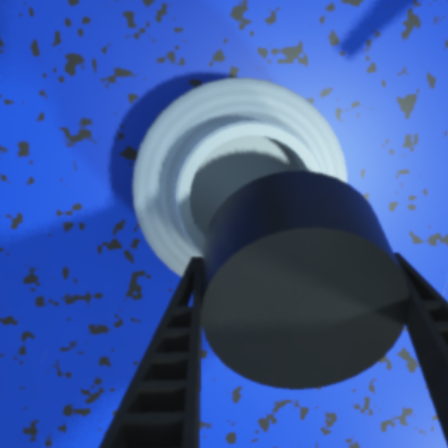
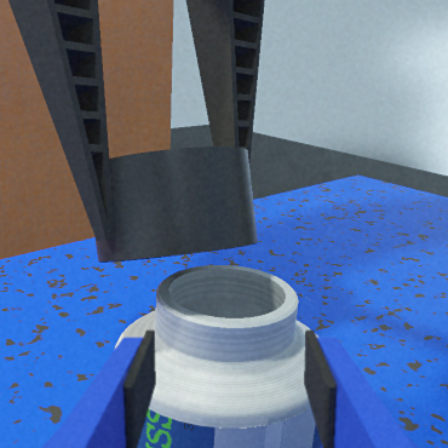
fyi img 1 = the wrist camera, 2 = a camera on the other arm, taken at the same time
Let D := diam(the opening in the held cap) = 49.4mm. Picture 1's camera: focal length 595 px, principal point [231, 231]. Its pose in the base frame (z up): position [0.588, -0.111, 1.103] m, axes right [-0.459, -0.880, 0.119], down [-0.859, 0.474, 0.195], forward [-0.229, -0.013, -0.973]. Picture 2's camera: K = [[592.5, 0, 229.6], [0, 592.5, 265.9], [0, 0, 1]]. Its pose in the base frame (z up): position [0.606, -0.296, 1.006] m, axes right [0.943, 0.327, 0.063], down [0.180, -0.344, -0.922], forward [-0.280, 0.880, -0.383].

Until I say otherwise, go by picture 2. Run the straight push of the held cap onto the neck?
No. Swing the held cap's back end 10 degrees right and 19 degrees closer to the camera, pivoting on its leading end. Move the held cap 16.8 mm right and 3.4 mm closer to the camera. Then push it straight on.
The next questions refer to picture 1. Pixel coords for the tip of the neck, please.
[252, 198]
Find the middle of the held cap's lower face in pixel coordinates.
[292, 250]
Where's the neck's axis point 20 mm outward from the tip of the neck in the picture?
[263, 209]
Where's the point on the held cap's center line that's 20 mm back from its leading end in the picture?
[300, 291]
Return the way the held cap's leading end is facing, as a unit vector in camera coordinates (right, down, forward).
[-0.02, -0.53, 0.85]
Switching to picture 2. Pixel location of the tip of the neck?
[227, 291]
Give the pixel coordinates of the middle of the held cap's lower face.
[179, 252]
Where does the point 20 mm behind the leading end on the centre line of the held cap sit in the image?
[171, 191]
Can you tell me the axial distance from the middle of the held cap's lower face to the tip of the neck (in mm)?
11.8
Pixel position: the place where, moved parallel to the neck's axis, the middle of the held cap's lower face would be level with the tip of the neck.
[178, 284]
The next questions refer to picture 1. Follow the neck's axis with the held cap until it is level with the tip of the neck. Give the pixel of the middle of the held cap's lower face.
[284, 241]
